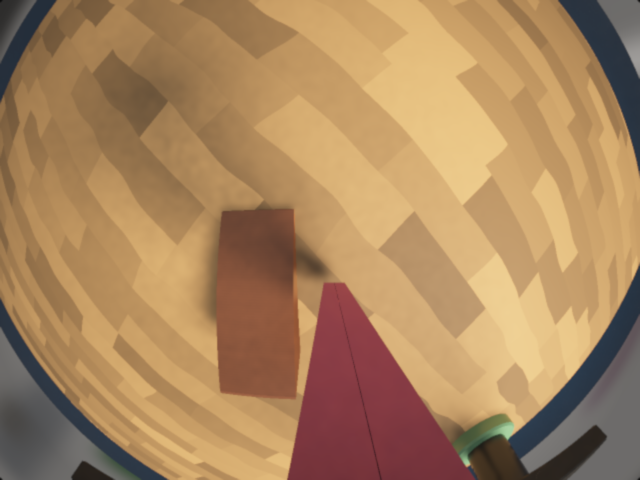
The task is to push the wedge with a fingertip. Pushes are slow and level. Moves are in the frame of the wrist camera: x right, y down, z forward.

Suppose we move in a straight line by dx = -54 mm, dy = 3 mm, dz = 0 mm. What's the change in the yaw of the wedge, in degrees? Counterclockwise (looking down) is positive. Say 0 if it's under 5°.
40
